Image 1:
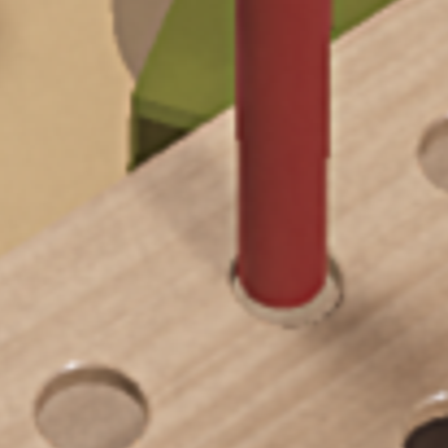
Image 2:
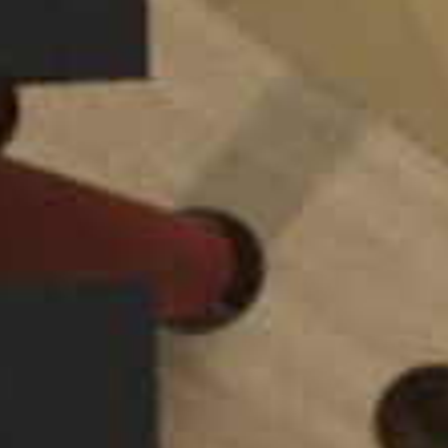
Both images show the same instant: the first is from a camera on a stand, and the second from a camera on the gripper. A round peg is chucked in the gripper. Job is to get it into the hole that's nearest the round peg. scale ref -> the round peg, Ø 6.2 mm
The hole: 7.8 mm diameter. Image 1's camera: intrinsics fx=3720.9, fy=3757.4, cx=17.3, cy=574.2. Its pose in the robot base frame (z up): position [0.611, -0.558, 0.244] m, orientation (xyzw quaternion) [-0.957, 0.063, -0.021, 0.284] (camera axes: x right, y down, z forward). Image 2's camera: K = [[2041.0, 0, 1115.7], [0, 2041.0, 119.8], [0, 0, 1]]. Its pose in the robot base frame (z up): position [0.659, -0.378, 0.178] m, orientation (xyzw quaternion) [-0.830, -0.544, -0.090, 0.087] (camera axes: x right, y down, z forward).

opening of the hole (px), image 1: [287, 278]
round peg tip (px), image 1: [282, 274]
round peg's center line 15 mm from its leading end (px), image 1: [282, 132]
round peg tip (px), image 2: [182, 266]
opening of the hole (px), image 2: [199, 270]
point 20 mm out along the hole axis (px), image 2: [129, 279]
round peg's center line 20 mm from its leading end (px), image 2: [107, 251]
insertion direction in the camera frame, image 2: [-0.24, 0.05, 0.97]
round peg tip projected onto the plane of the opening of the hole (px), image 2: [186, 266]
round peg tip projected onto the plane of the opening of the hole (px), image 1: [281, 286]
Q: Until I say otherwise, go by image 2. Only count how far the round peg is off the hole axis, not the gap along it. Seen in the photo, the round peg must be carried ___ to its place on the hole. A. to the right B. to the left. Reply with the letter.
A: A
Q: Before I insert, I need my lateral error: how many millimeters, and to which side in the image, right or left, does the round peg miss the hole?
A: 0.8 mm, left
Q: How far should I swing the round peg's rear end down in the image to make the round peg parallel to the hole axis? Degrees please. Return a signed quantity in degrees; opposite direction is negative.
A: 3.7
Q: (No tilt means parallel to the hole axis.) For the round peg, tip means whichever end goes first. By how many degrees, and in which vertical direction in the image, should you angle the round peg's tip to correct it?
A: 3.7° up
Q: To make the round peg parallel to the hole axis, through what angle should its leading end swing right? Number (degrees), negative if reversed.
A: -0.2
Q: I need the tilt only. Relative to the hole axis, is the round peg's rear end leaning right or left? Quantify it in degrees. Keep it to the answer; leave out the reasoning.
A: 0.2° left
